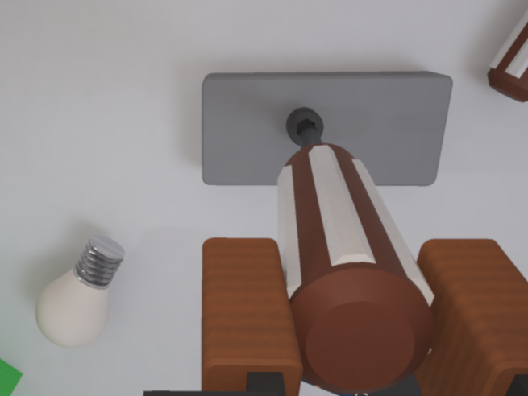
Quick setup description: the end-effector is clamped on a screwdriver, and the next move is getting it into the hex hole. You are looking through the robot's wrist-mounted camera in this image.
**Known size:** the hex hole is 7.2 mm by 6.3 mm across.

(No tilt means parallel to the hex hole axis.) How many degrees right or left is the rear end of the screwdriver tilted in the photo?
4° left.

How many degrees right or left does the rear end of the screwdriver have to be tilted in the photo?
4° right.

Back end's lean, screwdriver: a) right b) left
b

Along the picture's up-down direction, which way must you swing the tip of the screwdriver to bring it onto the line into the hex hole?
Downward

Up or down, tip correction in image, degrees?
Down 2°
